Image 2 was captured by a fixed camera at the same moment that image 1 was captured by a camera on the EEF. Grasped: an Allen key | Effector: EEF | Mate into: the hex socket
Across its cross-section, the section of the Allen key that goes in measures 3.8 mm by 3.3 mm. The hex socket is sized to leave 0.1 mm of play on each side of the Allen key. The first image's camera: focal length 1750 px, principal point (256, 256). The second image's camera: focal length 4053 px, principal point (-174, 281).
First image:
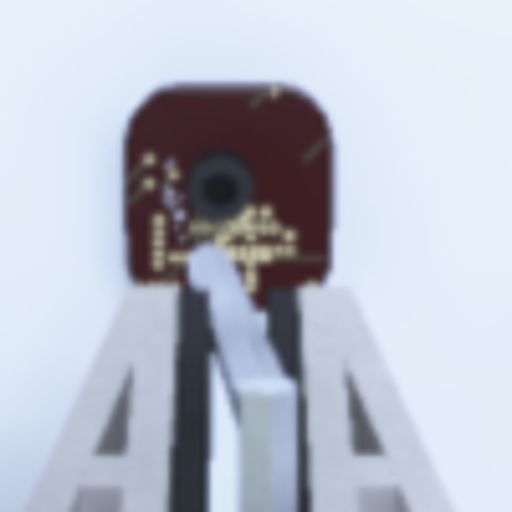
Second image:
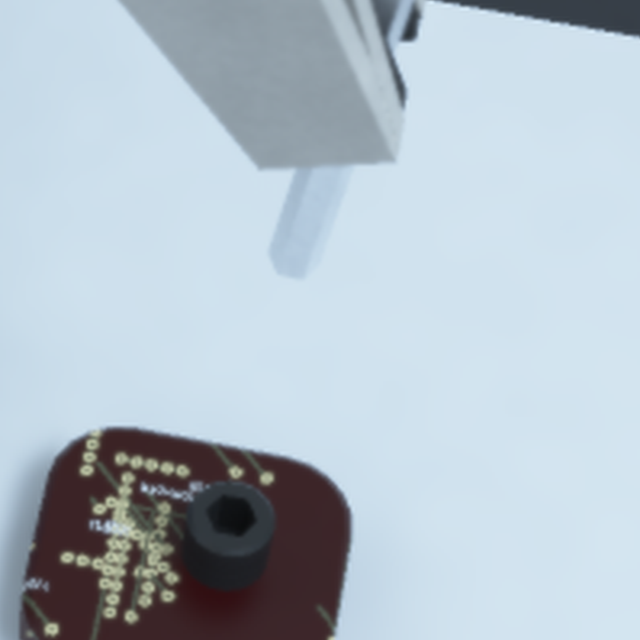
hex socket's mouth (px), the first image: (219, 190)

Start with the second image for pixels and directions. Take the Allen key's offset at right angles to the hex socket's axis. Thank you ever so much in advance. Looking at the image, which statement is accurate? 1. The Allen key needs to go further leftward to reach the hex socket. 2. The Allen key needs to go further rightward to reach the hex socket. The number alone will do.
1

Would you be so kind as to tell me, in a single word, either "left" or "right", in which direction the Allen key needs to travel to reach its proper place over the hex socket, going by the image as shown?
left

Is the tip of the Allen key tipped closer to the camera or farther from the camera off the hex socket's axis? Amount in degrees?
farther, 6°
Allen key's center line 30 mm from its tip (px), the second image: (370, 34)
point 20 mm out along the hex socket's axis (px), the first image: (215, 235)
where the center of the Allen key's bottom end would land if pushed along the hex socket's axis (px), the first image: (218, 179)
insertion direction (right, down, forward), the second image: [-0.01, 0.58, 0.81]
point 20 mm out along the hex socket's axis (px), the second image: (256, 372)
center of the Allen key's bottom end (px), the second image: (293, 259)
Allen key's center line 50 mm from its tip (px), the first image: (266, 416)
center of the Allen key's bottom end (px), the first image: (208, 263)
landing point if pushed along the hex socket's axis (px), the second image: (246, 516)

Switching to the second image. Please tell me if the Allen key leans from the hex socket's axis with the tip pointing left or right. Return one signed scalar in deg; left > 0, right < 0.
4

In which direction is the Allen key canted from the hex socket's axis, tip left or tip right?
left
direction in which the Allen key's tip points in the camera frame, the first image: [-0.09, -0.17, 0.98]
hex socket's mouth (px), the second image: (231, 515)

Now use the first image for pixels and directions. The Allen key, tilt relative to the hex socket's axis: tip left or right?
left

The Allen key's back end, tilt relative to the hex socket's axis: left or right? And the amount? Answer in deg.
right, 6°
